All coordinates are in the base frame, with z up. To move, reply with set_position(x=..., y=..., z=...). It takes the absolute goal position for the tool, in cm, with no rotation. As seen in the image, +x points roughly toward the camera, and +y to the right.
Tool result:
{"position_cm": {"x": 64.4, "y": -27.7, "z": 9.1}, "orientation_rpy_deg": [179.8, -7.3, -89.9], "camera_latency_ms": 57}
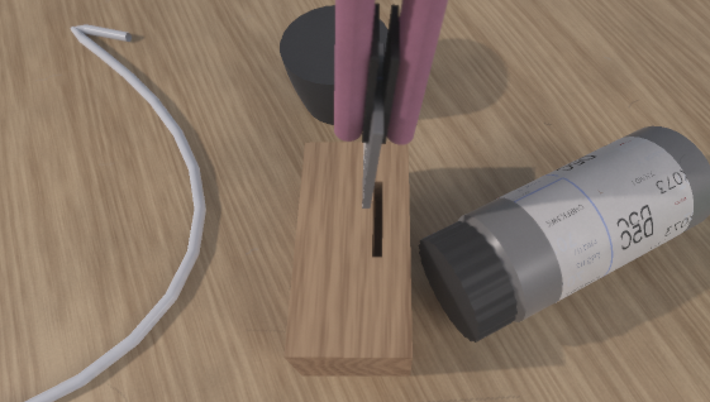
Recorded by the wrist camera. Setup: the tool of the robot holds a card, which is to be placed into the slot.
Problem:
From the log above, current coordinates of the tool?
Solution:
{"x": 64.4, "y": -27.7, "z": 9.1}
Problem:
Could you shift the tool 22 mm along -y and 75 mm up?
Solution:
set_position(x=64.4, y=-29.9, z=16.6)
